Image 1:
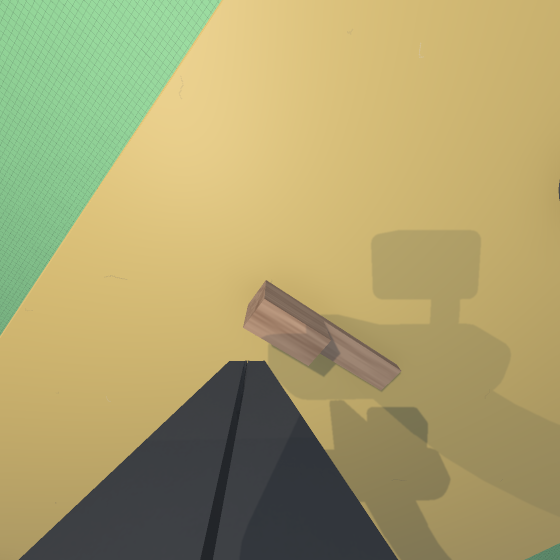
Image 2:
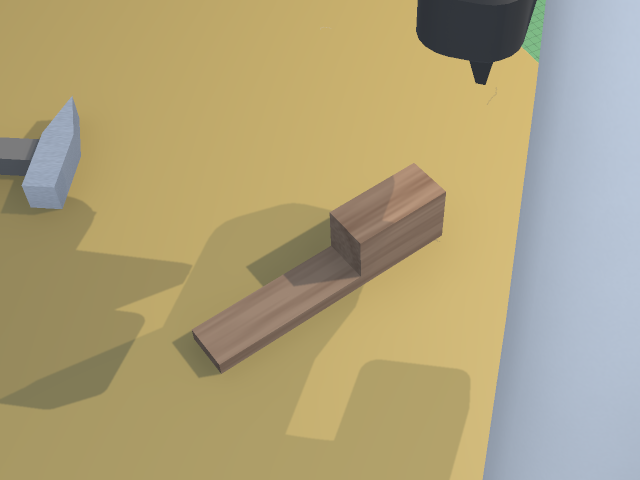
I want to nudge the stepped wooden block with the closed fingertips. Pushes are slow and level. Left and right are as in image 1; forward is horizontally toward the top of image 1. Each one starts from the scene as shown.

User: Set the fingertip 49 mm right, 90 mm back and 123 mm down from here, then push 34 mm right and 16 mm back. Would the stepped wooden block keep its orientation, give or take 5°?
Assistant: Yes

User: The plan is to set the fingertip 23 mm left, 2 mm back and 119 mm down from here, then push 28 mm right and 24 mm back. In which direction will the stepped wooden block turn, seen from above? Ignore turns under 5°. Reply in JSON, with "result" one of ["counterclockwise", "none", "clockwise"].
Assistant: {"result": "none"}

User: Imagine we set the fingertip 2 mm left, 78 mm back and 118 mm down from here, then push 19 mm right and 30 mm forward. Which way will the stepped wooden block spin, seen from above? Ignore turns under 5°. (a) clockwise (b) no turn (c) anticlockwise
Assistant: a

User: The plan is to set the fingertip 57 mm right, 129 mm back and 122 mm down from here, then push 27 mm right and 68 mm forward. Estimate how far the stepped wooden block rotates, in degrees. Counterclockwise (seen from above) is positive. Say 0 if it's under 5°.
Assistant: 30

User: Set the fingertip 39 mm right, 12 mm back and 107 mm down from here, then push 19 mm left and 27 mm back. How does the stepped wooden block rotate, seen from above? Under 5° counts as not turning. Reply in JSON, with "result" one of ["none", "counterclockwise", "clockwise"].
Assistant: {"result": "counterclockwise"}

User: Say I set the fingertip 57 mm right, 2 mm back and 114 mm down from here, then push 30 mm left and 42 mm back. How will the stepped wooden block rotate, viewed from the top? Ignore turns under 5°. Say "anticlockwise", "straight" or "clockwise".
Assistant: anticlockwise

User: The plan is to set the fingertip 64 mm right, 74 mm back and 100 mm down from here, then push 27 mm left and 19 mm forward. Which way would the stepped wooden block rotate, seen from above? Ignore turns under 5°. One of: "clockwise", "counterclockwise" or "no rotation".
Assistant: no rotation

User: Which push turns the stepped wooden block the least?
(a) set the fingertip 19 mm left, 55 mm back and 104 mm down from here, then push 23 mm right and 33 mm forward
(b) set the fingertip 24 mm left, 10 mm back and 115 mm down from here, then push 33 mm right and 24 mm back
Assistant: (b)
